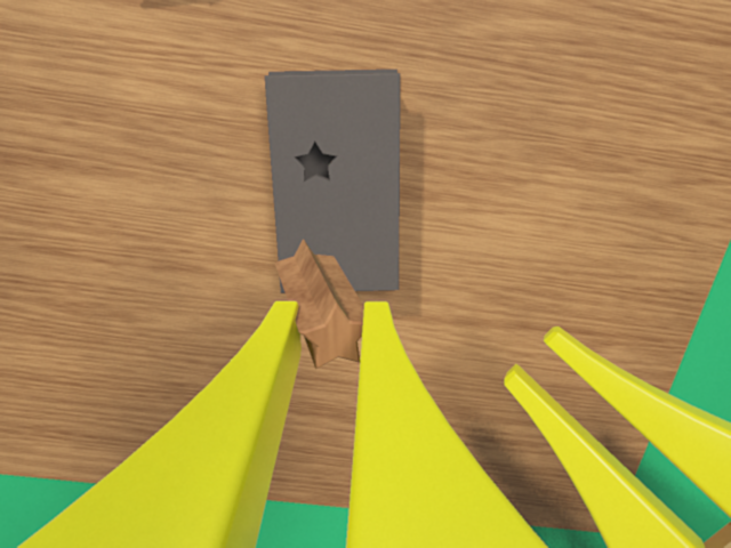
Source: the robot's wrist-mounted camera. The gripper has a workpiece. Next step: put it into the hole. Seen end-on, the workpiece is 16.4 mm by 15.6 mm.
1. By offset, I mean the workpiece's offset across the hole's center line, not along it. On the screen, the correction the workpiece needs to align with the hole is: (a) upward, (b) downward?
(a) upward

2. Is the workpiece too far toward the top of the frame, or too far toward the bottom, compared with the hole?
Too far toward the bottom

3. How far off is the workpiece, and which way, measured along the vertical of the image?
8.6 mm toward the bottom

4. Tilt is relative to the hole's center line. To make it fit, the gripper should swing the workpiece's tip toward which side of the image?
Right
